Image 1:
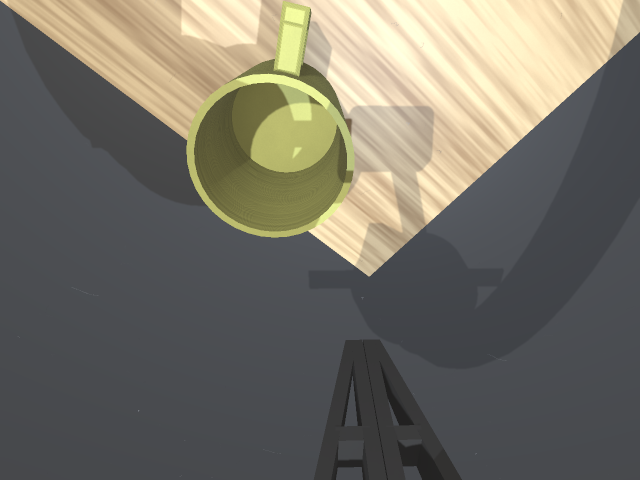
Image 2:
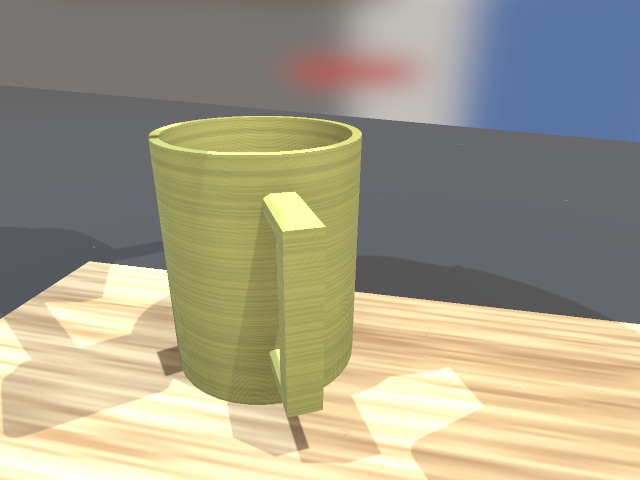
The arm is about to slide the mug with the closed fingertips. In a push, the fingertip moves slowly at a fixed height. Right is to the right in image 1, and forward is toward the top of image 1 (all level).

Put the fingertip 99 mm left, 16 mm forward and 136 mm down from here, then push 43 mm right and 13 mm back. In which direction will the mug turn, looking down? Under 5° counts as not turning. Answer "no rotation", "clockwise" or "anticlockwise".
anticlockwise
